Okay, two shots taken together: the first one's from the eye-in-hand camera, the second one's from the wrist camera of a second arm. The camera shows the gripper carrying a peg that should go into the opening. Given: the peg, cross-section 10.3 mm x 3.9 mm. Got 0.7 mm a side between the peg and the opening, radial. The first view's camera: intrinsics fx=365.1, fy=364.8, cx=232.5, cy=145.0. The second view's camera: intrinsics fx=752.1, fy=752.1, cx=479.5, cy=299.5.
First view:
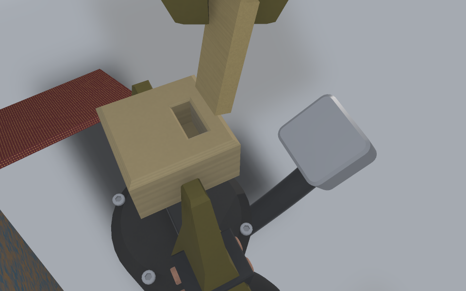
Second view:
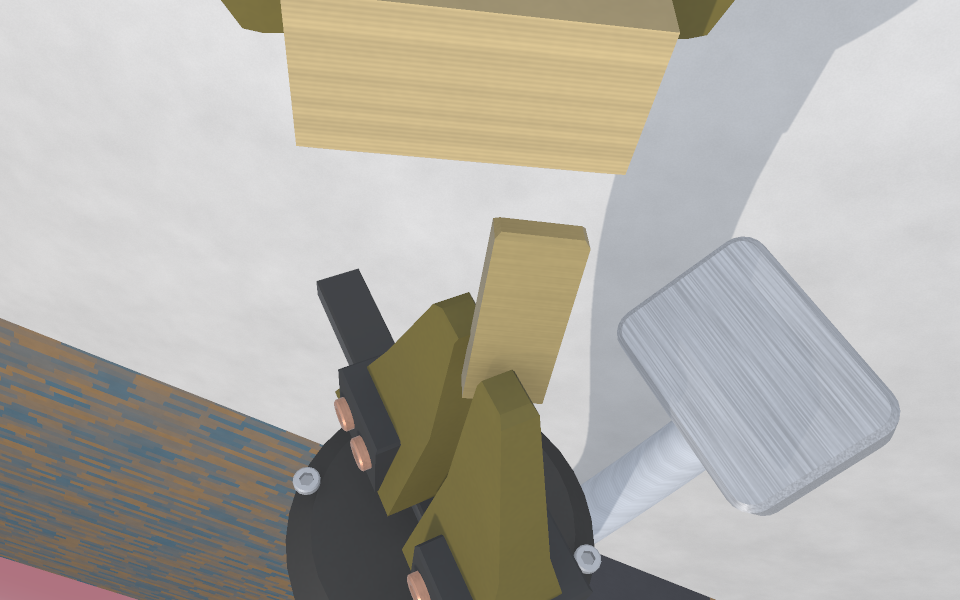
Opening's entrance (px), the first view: (188, 117)
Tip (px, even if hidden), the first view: (212, 101)
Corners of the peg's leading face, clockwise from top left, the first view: (198, 89), (208, 88), (226, 113), (215, 115)
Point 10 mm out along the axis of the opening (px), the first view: (184, 89)
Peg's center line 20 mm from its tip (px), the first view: (229, 17)
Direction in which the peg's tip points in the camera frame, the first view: [-0.20, 0.69, 0.69]
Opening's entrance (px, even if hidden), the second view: (478, 110)
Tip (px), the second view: (542, 228)
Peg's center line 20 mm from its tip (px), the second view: (509, 360)
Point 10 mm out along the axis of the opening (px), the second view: (467, 184)
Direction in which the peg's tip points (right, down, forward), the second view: [0.15, -0.75, -0.64]
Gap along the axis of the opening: 12.3 mm
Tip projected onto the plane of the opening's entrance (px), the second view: (566, 142)
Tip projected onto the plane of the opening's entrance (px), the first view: (214, 135)

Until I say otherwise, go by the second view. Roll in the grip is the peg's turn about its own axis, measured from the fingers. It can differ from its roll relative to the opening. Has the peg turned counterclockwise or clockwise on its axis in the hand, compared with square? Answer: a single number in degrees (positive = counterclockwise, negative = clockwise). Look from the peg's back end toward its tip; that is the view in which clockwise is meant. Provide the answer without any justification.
+27

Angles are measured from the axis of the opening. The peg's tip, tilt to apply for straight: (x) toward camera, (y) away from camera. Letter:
x

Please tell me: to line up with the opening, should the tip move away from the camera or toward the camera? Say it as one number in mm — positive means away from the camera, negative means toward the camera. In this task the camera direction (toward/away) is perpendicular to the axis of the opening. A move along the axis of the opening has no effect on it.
+1.8

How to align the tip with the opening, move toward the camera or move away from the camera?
Away

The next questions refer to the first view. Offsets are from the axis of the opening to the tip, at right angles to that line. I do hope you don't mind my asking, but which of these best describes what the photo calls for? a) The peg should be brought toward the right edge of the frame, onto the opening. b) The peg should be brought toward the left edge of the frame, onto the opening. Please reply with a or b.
b

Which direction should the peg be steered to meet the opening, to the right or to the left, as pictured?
It should be steered to the left.
